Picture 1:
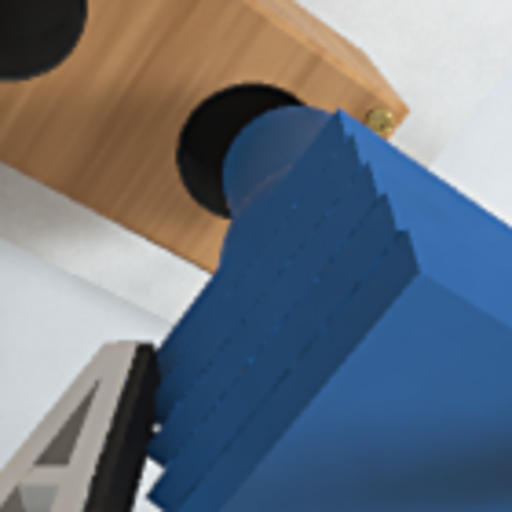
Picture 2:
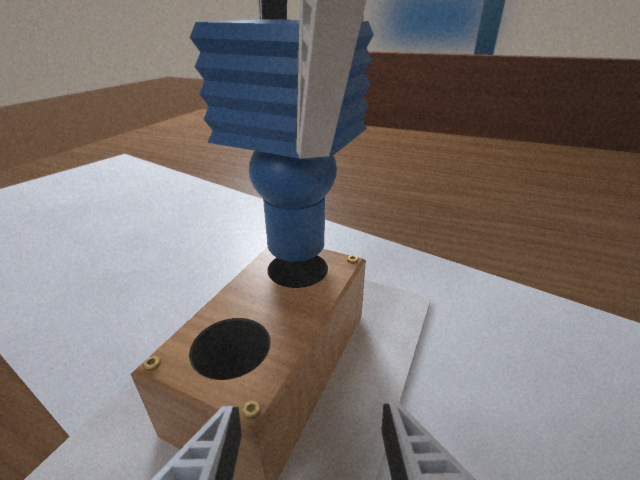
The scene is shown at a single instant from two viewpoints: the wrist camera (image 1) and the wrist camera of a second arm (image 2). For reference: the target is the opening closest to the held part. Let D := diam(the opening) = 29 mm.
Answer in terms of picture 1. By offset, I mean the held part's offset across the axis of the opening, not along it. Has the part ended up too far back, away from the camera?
Yes
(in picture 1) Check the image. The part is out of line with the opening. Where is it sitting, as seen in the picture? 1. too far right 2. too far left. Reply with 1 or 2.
1
